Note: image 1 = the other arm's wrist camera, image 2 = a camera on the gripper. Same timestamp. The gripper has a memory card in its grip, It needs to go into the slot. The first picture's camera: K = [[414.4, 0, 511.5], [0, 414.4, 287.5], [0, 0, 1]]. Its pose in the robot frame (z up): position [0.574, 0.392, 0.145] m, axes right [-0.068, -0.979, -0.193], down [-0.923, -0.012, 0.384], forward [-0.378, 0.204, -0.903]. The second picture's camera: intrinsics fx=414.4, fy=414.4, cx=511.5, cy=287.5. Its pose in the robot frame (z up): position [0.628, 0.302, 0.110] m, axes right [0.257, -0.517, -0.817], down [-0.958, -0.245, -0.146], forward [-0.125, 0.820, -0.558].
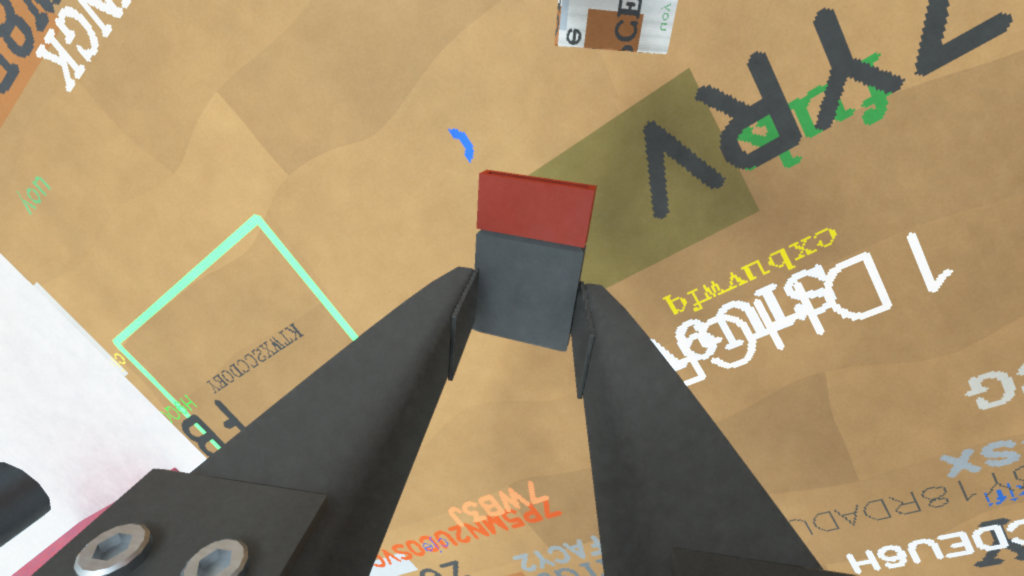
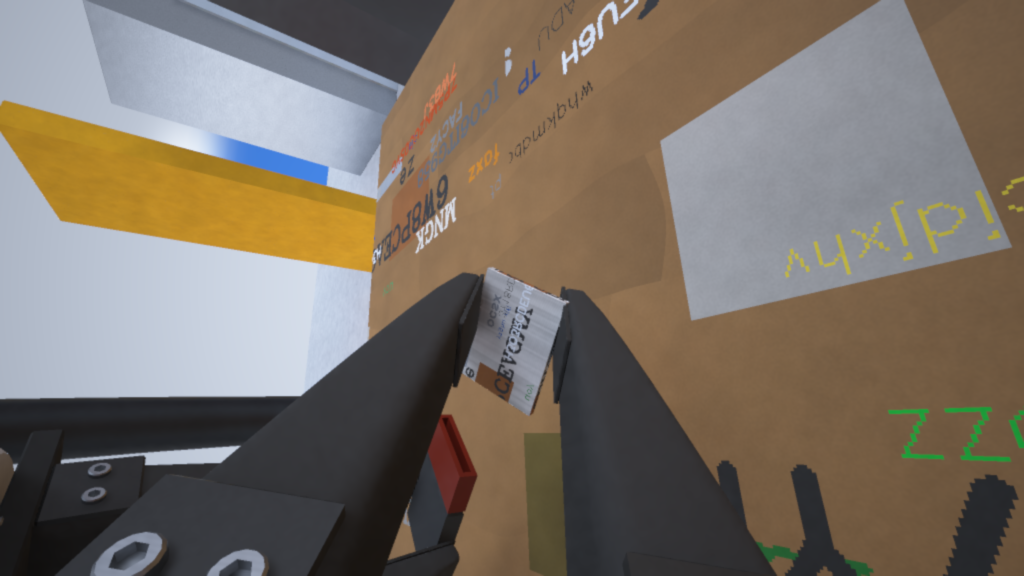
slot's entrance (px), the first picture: (537, 179)
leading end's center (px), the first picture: (611, 50)
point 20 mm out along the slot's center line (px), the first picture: (548, 86)
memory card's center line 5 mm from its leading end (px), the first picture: (616, 20)
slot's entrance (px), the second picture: (455, 442)
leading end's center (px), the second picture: (495, 392)
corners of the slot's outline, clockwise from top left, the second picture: (441, 417), (448, 417), (470, 471), (463, 472)
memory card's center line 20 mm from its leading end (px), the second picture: (514, 326)
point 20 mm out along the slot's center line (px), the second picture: (472, 389)
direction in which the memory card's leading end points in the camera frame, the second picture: [-0.26, 0.92, 0.28]
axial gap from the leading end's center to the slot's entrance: 27.7 mm
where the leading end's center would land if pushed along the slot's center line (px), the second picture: (468, 471)
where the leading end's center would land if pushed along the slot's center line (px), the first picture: (588, 186)

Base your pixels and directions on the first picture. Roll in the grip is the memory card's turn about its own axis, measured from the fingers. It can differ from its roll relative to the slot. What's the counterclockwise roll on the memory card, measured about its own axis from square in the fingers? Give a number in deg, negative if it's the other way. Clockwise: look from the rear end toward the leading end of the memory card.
-31

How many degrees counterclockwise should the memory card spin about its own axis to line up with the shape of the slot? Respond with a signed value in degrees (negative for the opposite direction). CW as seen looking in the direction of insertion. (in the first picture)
-31

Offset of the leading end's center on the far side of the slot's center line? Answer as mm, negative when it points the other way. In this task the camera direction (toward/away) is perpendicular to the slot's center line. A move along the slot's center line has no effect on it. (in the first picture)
-1.4

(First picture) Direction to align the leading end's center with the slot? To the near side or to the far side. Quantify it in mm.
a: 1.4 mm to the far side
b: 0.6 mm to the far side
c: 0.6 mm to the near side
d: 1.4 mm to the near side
a

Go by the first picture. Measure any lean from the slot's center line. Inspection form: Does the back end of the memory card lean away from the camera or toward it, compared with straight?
The back end leans 2° toward the camera.

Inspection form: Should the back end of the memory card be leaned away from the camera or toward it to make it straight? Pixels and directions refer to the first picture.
The back end should be leaned 2° away from the camera.

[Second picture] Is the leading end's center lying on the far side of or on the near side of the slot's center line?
near side

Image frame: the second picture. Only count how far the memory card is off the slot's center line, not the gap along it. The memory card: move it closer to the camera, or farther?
Farther
